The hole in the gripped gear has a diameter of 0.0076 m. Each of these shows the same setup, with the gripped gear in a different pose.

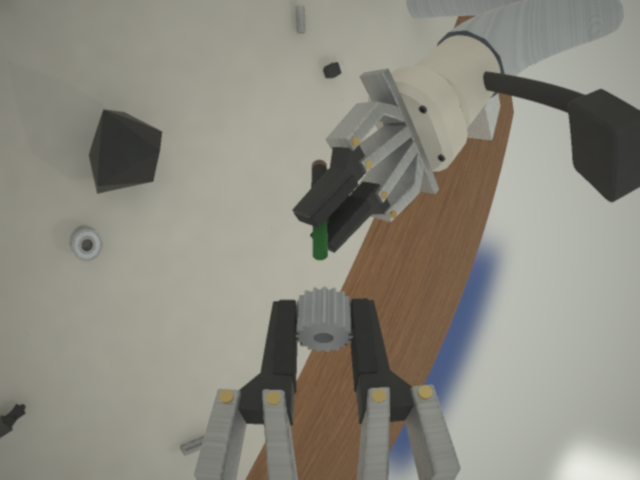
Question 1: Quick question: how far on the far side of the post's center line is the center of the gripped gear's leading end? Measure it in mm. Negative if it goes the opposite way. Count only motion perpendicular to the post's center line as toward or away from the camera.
-0.5
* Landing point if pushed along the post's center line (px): (323, 254)
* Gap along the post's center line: 29.2 mm

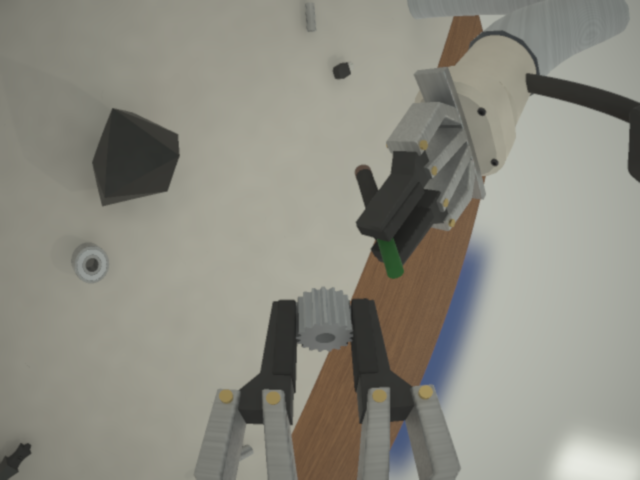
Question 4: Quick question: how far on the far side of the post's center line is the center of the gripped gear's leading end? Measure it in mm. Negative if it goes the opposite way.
1.2
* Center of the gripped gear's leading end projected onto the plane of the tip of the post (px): (321, 289)
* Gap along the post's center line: 7.8 mm

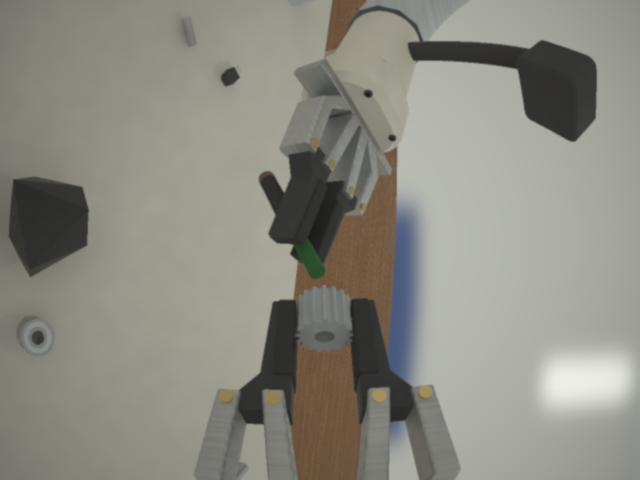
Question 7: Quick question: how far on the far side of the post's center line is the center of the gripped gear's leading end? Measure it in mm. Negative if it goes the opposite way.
2.1
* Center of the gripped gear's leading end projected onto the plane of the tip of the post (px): (311, 279)
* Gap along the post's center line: 14.0 mm

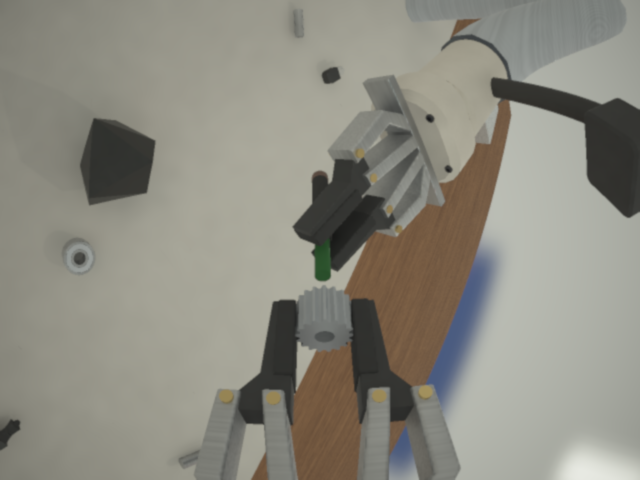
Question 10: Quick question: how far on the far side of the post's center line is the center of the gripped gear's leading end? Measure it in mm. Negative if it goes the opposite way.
0.0
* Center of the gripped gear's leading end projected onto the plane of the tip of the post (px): (322, 275)
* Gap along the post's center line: 15.5 mm

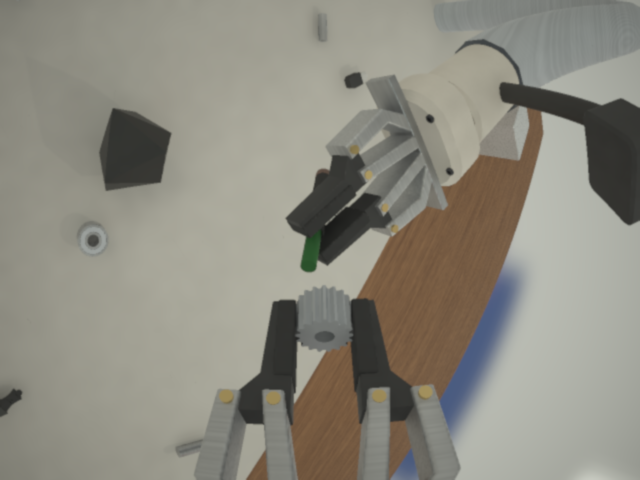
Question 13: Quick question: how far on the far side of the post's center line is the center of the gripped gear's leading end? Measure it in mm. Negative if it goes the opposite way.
0.9
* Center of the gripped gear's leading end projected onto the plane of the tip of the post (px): (327, 270)
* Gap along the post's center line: 19.2 mm

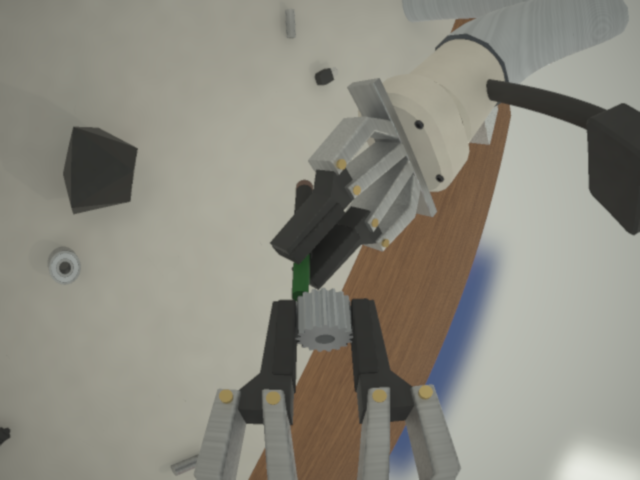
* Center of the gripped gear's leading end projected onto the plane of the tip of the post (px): (322, 296)
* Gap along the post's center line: 3.6 mm

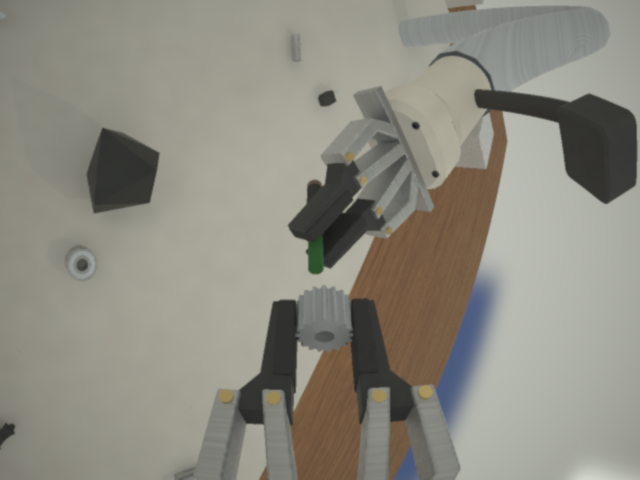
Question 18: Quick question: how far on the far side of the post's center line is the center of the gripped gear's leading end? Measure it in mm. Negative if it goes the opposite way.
-1.4
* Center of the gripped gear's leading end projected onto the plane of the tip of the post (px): (322, 266)
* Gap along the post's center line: 23.8 mm

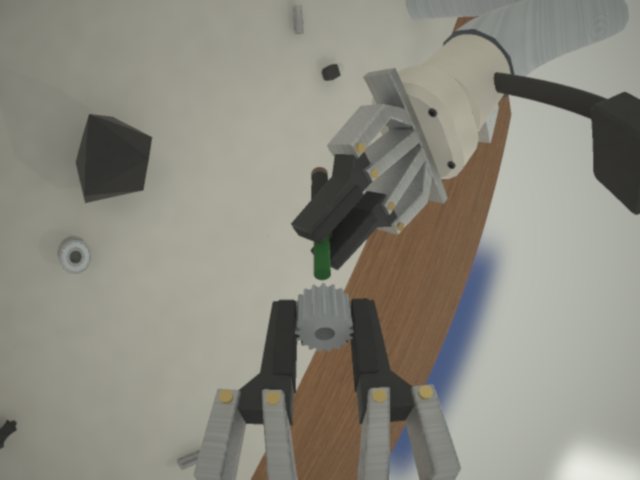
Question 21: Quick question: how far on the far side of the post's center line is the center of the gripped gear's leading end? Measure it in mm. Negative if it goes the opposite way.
4.4
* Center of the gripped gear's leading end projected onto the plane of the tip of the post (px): (322, 281)
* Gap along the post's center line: 12.1 mm
